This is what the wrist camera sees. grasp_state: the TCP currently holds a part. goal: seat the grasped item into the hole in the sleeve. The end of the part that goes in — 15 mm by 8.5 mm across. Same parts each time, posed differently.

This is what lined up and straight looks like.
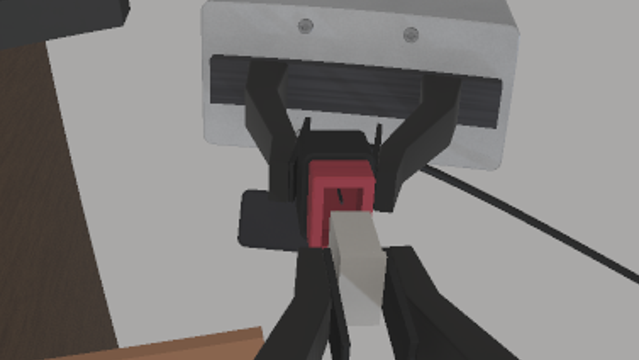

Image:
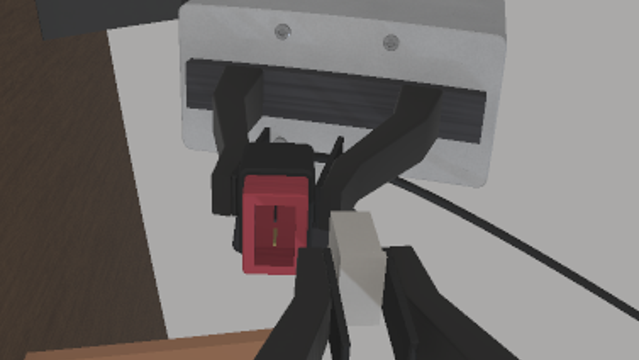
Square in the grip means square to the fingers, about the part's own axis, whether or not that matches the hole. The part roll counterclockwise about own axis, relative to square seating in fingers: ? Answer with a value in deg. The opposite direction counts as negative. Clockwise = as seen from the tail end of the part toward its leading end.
0
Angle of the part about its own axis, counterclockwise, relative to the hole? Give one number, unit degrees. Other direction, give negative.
0
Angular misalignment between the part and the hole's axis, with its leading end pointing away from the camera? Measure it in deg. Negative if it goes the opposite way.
0
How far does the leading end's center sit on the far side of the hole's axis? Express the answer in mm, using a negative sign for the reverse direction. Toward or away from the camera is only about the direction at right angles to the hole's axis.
0.9
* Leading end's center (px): [347, 240]
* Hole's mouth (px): [274, 236]

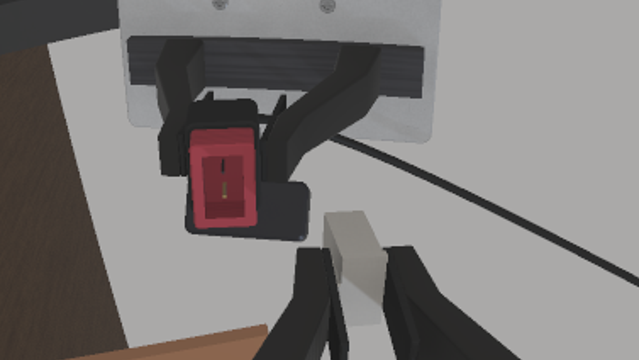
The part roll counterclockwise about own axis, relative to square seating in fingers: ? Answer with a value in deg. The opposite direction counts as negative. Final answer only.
0
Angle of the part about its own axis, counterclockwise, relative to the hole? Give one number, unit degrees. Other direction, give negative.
-2
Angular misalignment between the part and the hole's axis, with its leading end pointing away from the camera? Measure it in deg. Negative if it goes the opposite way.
-1
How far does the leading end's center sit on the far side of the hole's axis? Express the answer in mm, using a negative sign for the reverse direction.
11.5
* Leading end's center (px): [341, 240]
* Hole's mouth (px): [223, 187]

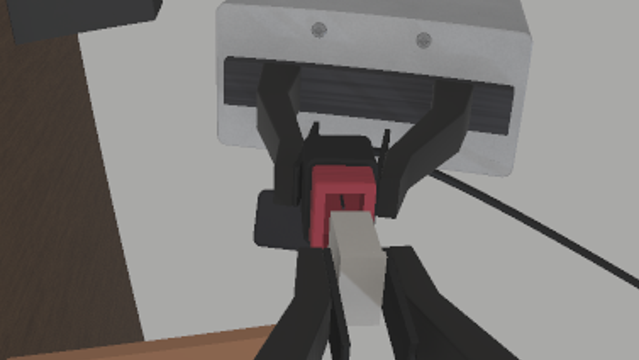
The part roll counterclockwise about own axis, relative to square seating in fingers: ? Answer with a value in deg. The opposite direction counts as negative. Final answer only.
0
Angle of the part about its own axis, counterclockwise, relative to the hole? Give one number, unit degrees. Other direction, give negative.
0
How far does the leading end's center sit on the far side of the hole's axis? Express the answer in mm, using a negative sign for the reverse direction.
-1.9
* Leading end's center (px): [347, 240]
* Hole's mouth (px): [343, 223]

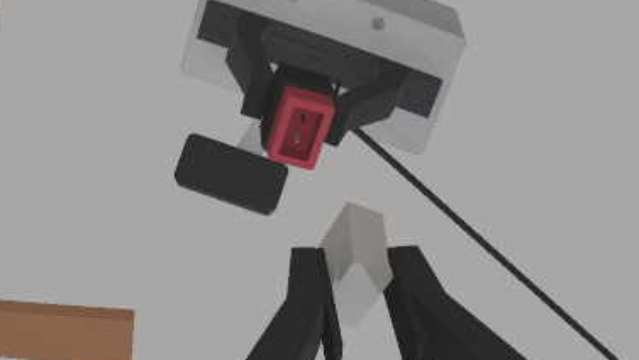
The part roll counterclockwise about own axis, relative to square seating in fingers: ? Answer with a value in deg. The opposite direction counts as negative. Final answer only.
-23
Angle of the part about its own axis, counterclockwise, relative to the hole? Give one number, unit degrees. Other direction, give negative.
-7
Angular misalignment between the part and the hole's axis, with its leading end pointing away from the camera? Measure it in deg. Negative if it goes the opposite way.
-9
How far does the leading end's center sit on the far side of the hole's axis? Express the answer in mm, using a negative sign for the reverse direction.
-2.3
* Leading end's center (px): [348, 231]
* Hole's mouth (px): [301, 134]

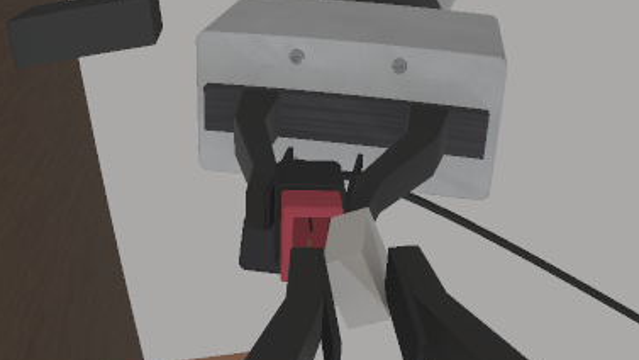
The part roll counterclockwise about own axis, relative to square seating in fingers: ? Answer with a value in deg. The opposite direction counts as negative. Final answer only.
25
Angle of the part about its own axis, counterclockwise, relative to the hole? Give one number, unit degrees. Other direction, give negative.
24
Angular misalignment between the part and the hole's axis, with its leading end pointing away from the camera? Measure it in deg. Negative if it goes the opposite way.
-1
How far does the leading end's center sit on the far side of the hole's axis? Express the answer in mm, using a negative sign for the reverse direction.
-6.9
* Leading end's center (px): [361, 240]
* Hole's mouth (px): [311, 246]
